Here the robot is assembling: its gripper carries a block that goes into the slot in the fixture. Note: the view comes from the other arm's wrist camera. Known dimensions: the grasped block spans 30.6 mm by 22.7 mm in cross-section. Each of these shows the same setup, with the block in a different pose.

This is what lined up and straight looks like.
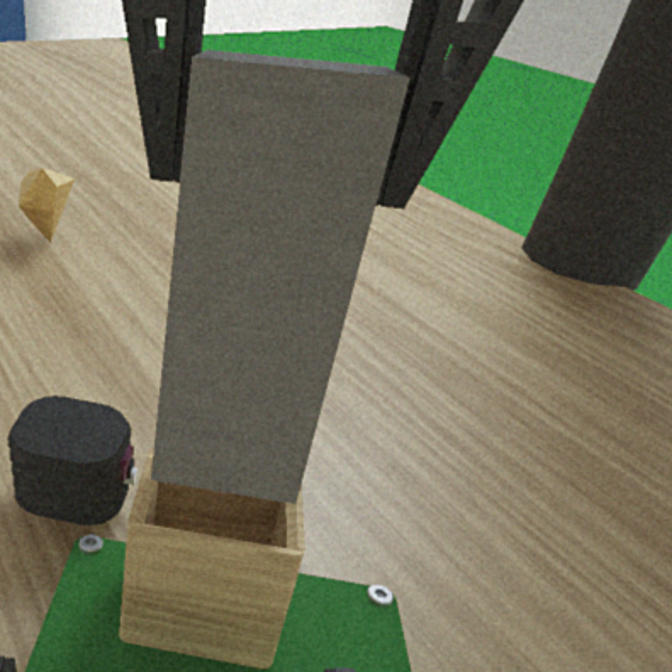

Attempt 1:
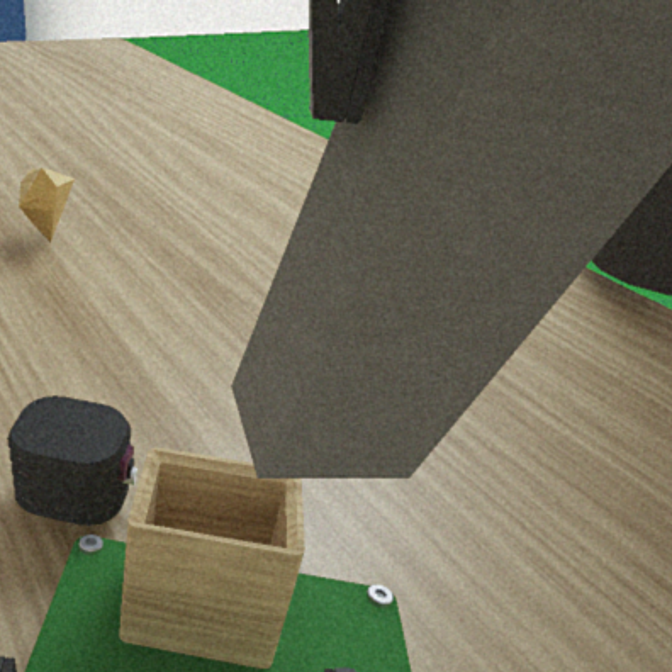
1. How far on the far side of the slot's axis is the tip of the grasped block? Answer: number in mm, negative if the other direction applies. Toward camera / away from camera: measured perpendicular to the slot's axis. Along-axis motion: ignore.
-7.4
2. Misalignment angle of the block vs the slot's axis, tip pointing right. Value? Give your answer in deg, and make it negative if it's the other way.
-10
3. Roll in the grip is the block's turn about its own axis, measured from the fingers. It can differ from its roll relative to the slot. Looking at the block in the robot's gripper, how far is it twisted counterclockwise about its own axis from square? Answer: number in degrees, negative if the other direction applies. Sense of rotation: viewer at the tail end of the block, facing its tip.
+18
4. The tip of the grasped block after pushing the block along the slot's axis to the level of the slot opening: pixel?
(289, 534)
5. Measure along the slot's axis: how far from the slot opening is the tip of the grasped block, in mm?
27.4 mm

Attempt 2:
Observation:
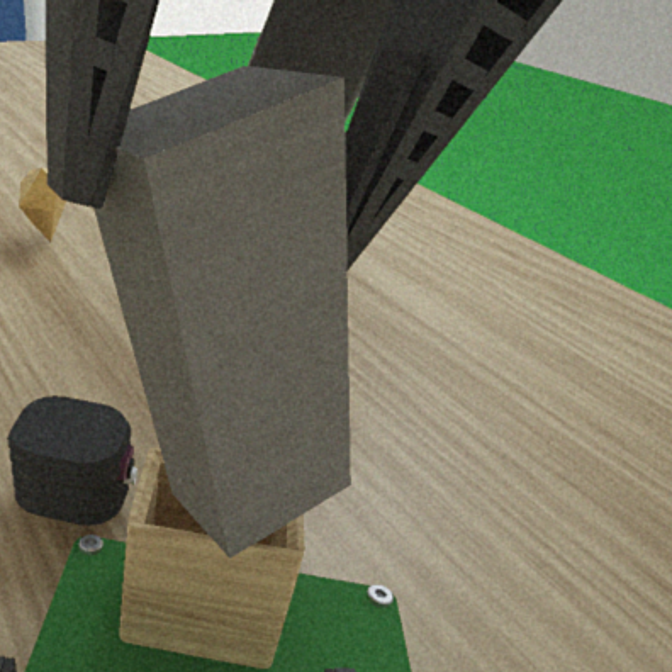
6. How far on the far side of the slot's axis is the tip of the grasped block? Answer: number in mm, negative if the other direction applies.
-5.9
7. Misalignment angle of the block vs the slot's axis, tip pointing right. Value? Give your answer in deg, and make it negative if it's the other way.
+14
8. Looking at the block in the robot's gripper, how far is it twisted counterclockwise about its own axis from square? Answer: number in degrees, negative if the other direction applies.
+6
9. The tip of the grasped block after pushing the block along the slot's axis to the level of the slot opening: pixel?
(252, 519)
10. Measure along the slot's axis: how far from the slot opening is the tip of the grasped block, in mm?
8.7 mm

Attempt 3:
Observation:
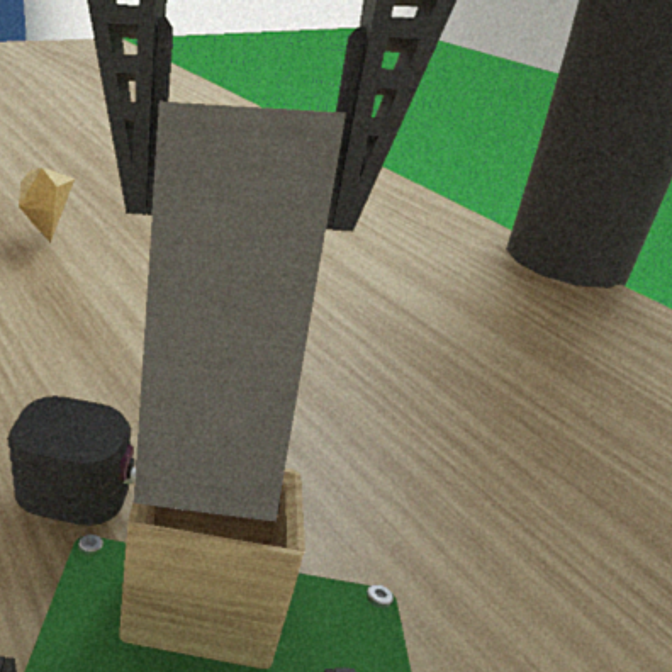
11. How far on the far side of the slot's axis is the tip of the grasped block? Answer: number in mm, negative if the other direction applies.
-0.9
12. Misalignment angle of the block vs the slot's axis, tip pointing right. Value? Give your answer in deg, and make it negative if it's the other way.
+2
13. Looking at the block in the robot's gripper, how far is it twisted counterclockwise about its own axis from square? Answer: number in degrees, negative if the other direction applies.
0
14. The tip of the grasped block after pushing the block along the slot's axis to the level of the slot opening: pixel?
(205, 495)
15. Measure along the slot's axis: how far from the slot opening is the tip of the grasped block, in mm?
2.6 mm

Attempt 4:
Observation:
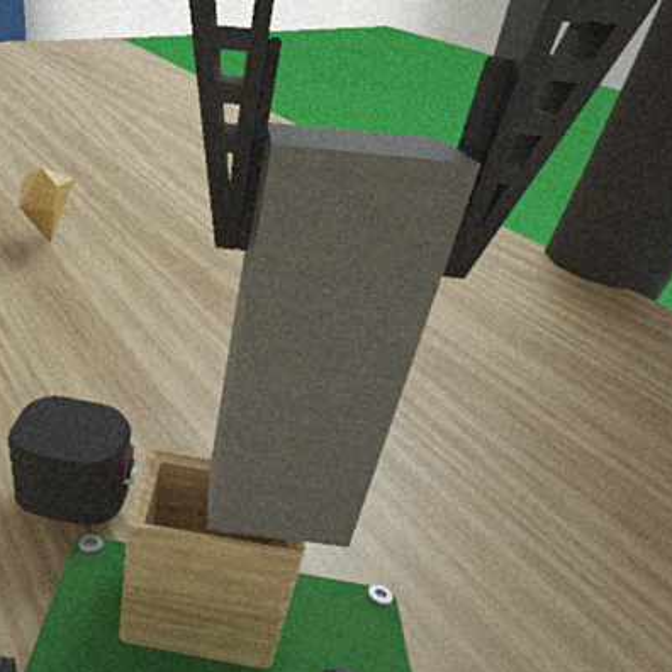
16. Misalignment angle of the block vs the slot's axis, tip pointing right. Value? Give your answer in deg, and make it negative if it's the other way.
0
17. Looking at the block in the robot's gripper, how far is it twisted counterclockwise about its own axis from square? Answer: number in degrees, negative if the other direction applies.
+3
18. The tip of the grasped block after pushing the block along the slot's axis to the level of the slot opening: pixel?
(274, 505)
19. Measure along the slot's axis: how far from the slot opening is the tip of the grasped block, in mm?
0.1 mm

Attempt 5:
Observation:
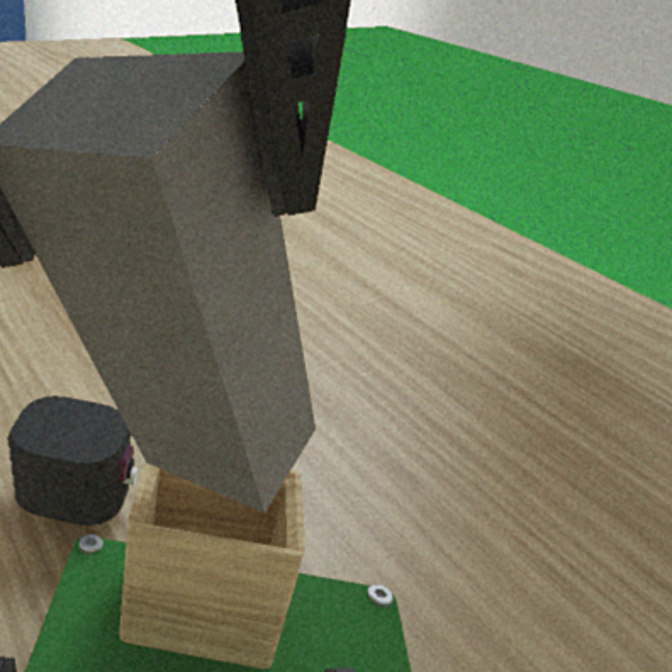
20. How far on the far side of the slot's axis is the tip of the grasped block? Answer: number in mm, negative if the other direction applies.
-0.1
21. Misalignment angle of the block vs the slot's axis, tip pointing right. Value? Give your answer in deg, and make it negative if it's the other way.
+17
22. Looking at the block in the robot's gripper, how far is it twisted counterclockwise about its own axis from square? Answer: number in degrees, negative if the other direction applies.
-28
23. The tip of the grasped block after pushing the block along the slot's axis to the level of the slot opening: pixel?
(219, 496)
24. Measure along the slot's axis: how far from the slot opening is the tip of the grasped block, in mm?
14.2 mm

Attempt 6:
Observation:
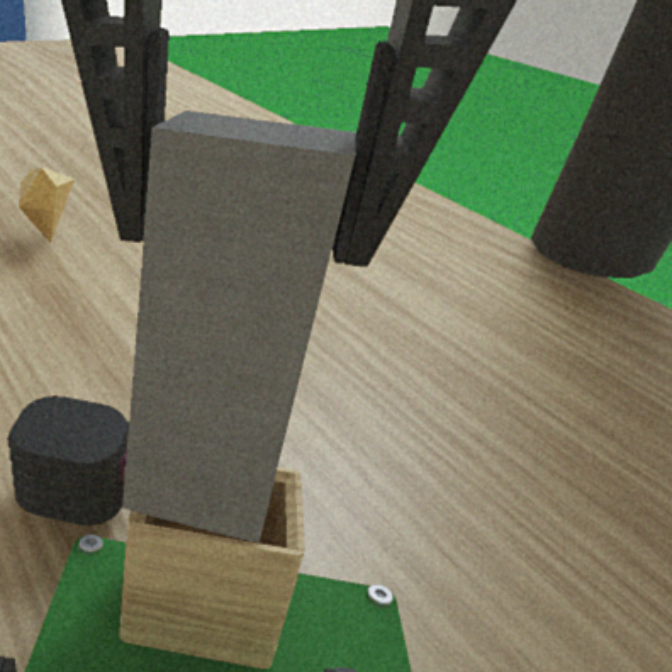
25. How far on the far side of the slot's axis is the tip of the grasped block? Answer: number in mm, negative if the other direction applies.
-1.1
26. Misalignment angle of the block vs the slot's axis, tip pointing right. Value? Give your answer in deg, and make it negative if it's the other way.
-1
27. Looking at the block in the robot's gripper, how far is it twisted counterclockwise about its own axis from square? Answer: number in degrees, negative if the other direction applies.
-5
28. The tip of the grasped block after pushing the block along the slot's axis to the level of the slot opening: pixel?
(199, 495)
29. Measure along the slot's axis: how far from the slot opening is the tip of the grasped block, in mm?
0.4 mm
